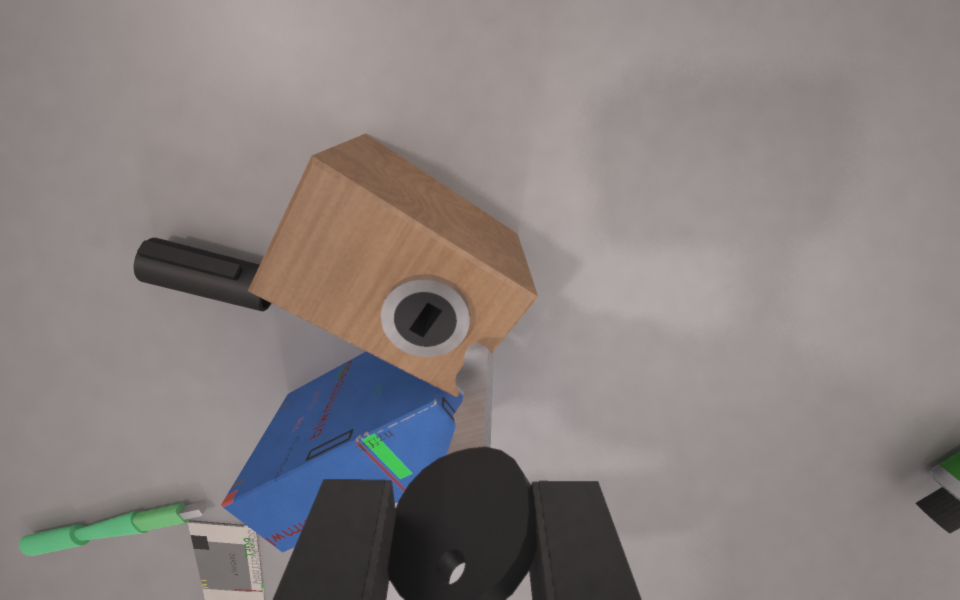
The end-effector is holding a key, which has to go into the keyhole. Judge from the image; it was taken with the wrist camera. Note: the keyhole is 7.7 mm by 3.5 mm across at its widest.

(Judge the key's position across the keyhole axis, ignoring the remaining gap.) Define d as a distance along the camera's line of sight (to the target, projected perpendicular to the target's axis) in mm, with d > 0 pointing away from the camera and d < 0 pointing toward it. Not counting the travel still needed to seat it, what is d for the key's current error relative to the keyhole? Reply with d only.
5.8
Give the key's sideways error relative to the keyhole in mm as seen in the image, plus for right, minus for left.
+11.1 mm
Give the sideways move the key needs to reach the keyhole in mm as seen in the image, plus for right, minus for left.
-11.1 mm
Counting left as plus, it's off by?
-11.1 mm
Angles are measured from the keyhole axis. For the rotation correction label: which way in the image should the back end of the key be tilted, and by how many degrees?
Right, 3.2°
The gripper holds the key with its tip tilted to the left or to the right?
The tip is tilted to the right.
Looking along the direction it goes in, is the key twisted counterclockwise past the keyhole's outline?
No.
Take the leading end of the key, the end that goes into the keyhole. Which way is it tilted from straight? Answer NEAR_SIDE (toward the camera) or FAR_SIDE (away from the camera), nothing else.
NEAR_SIDE
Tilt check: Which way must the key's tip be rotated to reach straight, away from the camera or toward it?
The tip must be rotated 7.3° away from the camera.
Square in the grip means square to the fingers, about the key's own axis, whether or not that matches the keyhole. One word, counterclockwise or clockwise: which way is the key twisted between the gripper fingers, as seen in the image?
counterclockwise
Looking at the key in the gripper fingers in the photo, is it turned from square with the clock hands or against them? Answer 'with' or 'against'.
against
